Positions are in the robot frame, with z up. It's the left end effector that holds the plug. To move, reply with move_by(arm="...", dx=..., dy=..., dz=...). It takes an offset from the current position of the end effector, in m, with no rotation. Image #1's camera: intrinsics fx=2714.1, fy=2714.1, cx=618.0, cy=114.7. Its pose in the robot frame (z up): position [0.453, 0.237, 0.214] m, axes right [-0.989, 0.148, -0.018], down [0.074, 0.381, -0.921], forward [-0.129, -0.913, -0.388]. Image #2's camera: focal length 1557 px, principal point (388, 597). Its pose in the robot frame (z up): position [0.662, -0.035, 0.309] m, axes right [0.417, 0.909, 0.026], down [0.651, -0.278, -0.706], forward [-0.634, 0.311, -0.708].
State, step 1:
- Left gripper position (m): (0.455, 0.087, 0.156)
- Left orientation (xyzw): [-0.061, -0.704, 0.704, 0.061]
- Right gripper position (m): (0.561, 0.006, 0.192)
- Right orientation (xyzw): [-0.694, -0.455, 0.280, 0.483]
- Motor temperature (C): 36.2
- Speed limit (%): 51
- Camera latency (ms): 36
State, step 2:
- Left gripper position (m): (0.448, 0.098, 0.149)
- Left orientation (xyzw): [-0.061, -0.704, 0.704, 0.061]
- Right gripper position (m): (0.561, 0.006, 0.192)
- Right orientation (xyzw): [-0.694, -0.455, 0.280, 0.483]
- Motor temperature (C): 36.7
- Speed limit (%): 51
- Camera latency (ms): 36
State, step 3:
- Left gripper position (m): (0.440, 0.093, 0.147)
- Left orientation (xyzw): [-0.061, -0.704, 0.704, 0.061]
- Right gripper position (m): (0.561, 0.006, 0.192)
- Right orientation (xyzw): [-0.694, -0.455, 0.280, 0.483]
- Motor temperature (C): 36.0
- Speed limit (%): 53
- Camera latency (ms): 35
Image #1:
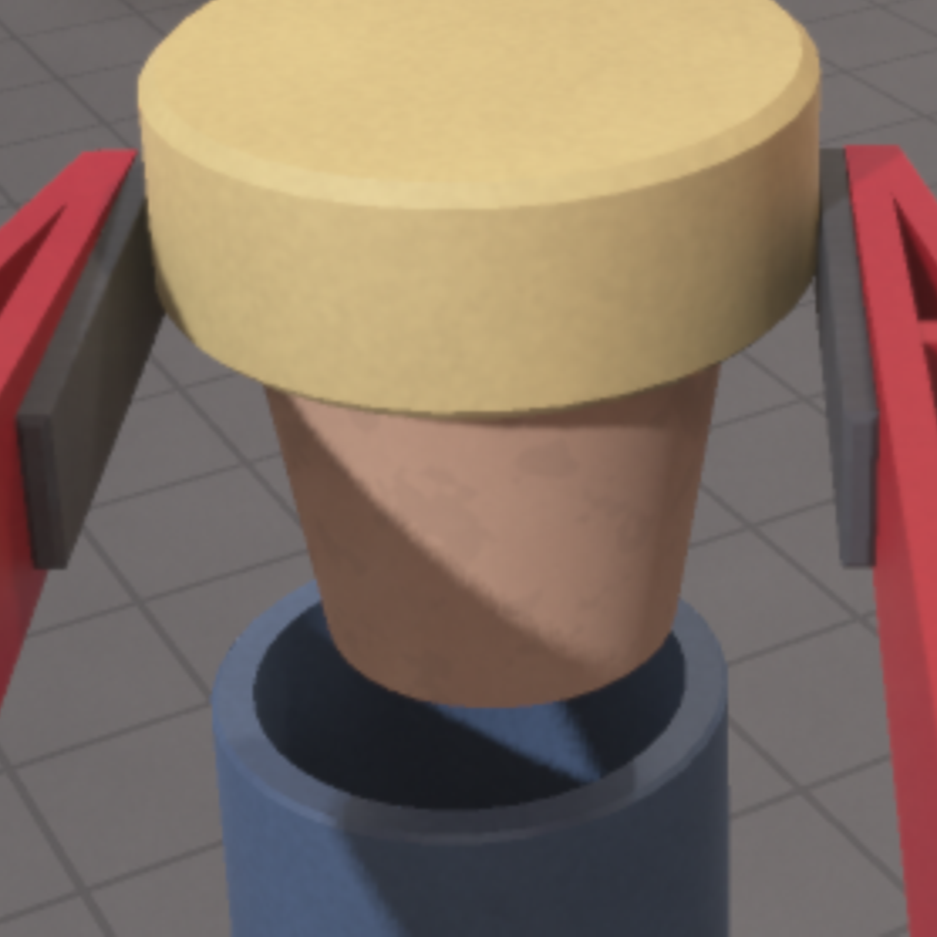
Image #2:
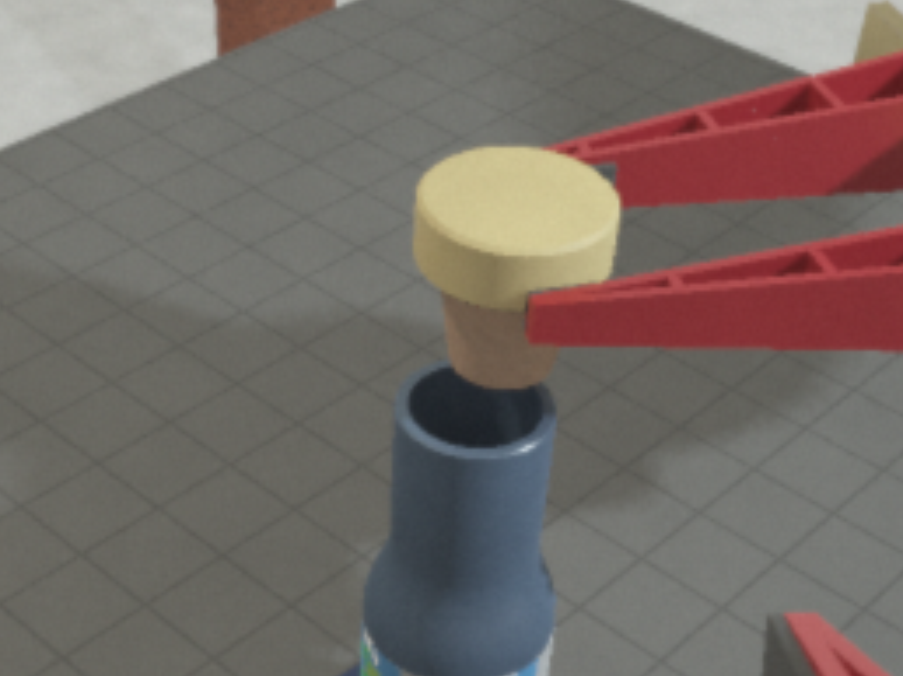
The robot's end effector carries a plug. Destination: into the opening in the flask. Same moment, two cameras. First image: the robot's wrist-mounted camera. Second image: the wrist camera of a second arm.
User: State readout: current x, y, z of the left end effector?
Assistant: (0.440, 0.093, 0.147)
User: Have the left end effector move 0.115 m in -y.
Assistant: move_by(arm="left", dx=0.000, dy=-0.115, dz=0.000)
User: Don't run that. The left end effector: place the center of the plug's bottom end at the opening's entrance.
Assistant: move_by(arm="left", dx=0.002, dy=-0.006, dz=-0.009)
